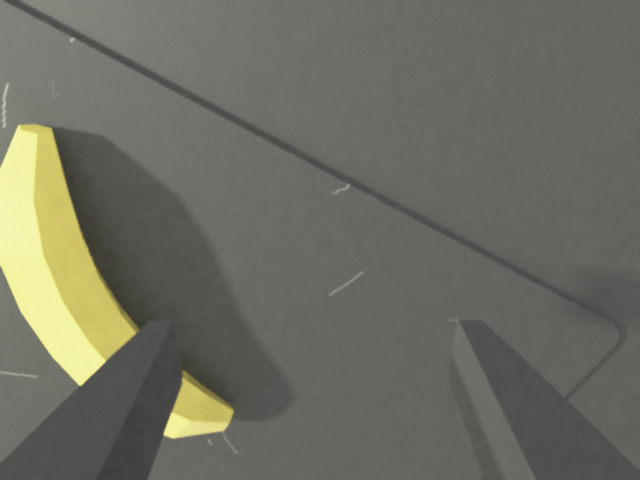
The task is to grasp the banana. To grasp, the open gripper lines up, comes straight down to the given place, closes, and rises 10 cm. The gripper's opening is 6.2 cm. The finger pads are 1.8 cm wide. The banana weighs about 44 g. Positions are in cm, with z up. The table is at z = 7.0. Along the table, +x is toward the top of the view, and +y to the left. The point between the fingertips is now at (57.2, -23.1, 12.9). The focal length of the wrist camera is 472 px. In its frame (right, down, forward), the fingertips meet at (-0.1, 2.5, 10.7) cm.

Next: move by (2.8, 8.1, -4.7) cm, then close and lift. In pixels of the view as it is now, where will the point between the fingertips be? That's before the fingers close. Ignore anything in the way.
(39, 171)

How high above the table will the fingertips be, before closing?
1.1 cm

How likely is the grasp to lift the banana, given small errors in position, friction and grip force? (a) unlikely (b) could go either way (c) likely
b
